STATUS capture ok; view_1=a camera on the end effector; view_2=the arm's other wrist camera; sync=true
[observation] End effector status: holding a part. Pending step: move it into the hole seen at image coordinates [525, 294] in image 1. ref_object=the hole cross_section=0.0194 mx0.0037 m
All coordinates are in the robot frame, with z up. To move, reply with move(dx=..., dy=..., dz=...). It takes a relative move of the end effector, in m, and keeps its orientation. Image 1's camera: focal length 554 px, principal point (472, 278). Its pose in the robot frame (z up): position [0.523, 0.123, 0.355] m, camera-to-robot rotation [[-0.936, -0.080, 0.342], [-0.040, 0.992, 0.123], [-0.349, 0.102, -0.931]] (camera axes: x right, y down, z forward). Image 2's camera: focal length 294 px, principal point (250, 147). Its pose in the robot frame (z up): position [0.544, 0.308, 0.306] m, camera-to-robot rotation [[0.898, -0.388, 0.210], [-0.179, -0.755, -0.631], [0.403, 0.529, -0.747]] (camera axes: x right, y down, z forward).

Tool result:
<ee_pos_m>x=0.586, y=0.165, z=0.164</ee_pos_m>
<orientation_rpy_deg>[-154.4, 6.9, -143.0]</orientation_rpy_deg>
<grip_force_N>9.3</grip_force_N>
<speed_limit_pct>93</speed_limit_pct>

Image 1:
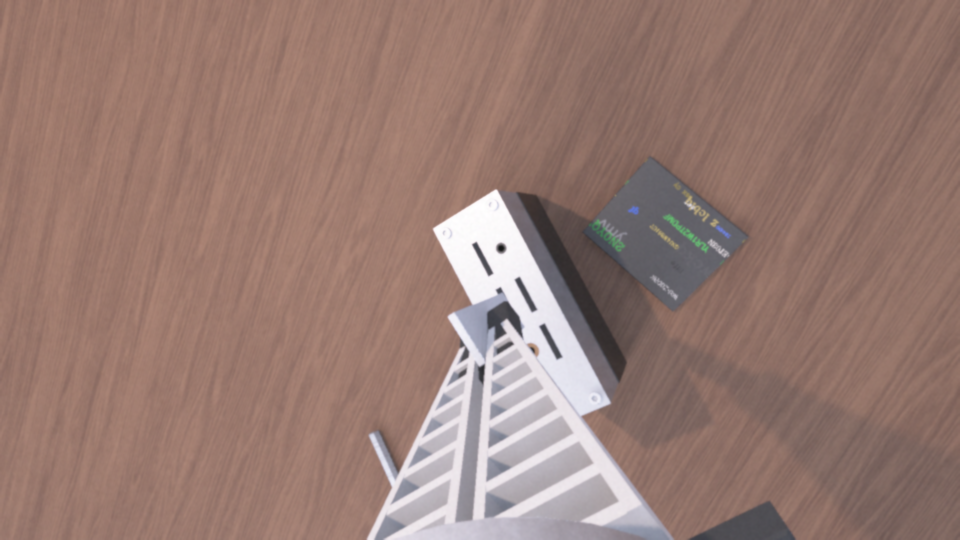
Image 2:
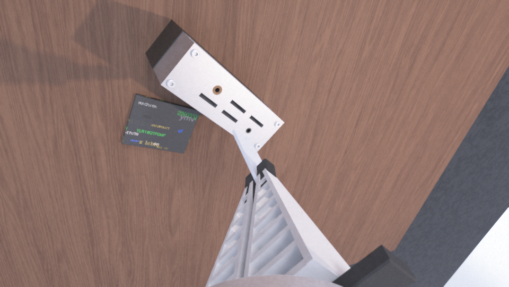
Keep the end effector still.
move(dx=0.000, dy=0.000, dz=0.000)
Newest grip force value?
9.3 N
